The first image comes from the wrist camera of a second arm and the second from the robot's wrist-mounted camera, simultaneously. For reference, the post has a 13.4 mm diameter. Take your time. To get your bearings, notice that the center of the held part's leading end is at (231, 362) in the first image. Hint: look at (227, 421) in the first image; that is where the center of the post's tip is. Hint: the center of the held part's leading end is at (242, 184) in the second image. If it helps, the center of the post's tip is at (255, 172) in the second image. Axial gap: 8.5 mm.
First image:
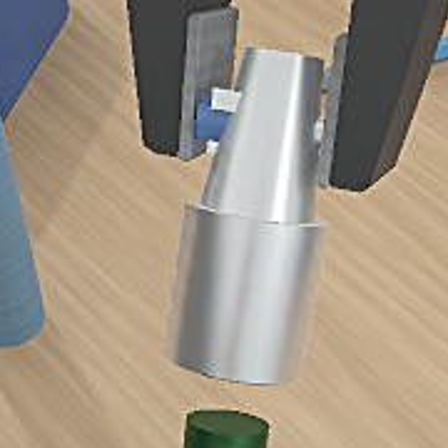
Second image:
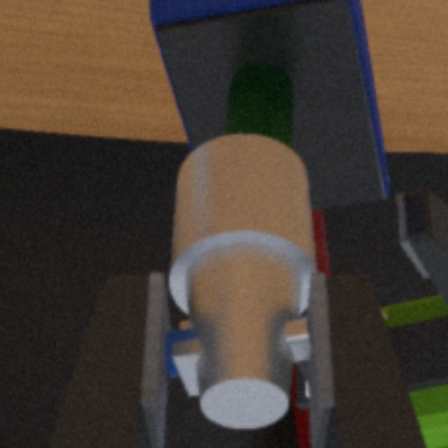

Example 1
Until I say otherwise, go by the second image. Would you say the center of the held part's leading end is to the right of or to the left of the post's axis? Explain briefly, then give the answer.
Leading end at (242, 184), post at (255, 172)
Gap along the axis ≈ 8.5 mm
Pushed straight on, it lands at (245, 154)
Its miss has a component of 11.8 px to the left
Scale that way ≈ 5.52 px/mm
Offset = 11.8 / 5.52 = 2.1 mm
Answer: left

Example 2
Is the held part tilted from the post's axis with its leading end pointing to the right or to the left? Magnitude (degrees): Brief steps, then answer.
Leading end at (242, 184)
30 mm back along its center line: (243, 310)
If it were straight, that would be at (231, 310)
The difference has a component of 12.1 px to the right
At about 6.8 px/mm, that's 12.1 / 6.8 = 1.8 mm
Its tail end leans asin(1.8 / 30) = 3° that way, so its leading end points to the left
Answer: left, 3°

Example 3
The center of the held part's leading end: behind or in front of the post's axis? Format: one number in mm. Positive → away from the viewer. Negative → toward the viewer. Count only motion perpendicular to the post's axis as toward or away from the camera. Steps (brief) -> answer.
The second image: leading end at (242, 184), post at (255, 172)
The first image: leading end at (231, 362), post at (227, 421)
Let g be the gap along the axis, d the offset away from the second image's camera, and s the offset to the right in the second image
s ≈ -2.1 mm
In the second image it looks 2.3 mm out along the axis: 0.63 g + 0.78 d + 0.01 s = 2.3
In the first image it looks 9.4 mm out along the axis: 0.96 g - 0.27 d - 0.11 s = 9.4
Solving: g = 8.5 mm, d = -3.9 mm
Answer: -3.9
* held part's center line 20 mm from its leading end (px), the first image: (252, 239)
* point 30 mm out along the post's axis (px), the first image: (249, 232)
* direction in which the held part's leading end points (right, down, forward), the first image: [-0.15, 0.94, 0.30]
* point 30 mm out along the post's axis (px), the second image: (247, 288)
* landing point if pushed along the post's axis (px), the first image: (225, 413)
